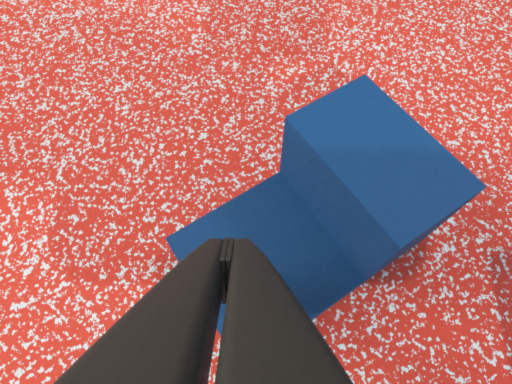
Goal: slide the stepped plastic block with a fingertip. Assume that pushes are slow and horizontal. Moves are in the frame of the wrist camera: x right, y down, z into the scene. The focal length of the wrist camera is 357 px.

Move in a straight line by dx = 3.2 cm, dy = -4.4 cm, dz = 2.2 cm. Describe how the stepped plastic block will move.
It slides, and turns clockwise by about 10° (seen from above).

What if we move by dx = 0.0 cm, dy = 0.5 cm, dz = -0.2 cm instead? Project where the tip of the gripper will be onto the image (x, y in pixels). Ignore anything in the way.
(229, 274)
